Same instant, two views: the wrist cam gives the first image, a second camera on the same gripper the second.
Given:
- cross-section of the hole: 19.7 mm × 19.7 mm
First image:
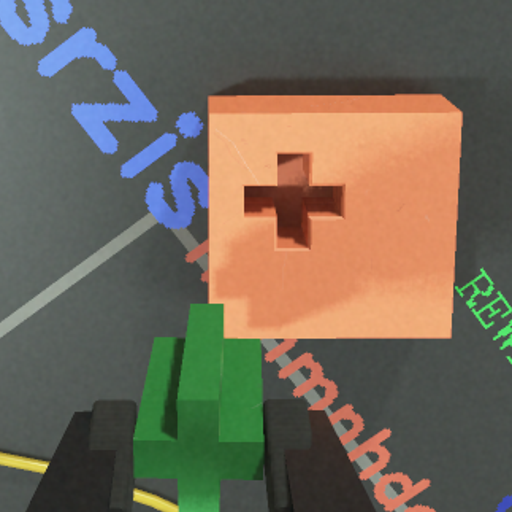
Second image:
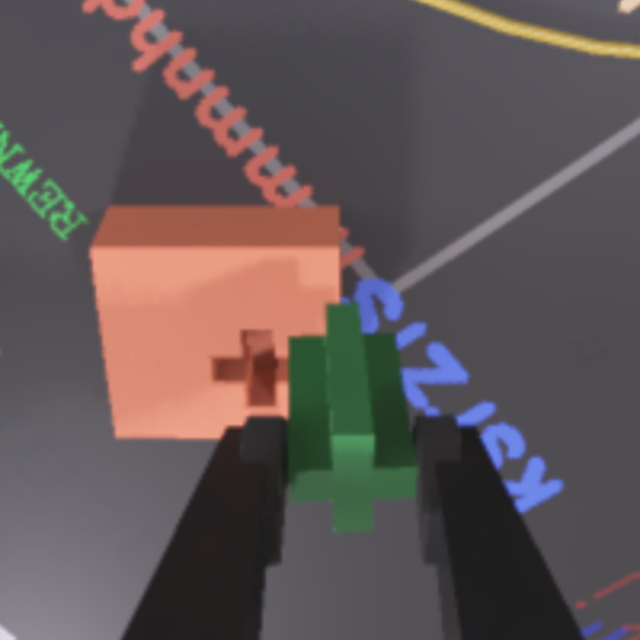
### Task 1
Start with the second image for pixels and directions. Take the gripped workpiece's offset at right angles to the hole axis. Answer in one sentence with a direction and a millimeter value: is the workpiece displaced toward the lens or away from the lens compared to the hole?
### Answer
It is displaced 23.0 mm toward the lens.
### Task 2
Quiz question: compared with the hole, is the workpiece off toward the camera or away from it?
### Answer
Toward it
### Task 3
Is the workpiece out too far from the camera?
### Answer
No
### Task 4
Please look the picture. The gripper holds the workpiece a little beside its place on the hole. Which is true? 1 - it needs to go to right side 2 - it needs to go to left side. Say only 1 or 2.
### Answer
2
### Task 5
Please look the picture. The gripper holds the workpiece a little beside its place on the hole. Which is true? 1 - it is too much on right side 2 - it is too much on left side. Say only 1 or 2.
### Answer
1
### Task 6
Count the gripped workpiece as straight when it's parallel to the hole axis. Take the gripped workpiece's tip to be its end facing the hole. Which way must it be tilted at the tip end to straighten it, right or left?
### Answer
right
